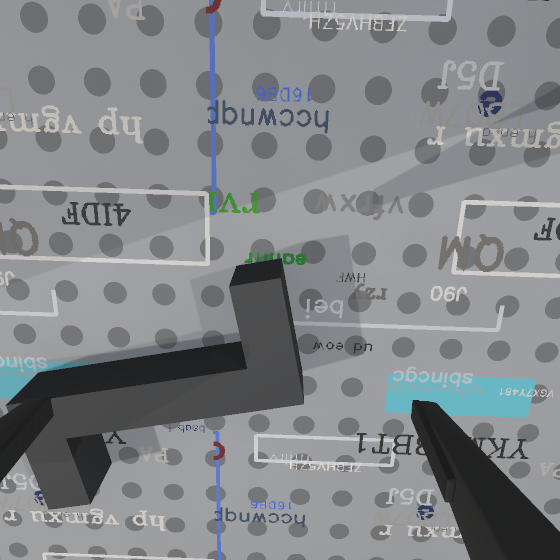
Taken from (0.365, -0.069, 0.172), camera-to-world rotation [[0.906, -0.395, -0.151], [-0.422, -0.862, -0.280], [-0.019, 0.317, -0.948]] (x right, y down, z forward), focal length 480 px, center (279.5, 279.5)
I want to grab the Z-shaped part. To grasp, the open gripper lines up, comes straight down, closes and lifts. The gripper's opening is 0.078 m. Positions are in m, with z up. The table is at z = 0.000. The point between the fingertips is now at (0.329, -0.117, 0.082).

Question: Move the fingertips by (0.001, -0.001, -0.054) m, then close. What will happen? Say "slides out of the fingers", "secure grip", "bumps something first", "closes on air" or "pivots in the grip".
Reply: closes on air

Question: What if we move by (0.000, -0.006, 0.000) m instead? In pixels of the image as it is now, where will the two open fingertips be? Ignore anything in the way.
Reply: (66, 426) and (420, 428)

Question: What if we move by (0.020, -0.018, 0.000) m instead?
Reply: (173, 439) and (526, 442)

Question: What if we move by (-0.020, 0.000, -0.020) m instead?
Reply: (26, 388) and (321, 390)

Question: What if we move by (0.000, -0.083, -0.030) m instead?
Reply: (237, 554) and (477, 557)
